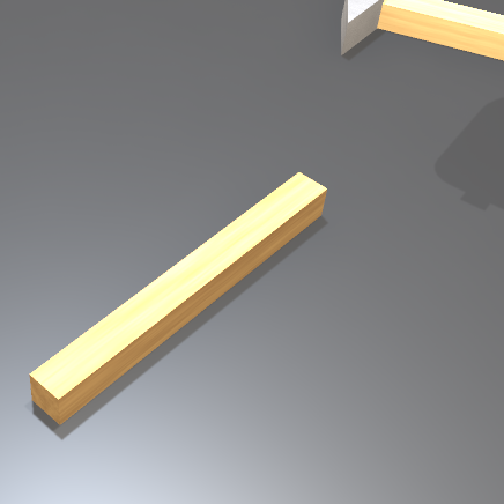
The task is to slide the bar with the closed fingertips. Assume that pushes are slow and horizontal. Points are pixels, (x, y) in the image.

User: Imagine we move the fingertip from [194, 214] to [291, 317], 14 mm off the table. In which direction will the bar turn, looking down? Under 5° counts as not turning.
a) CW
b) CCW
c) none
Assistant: a
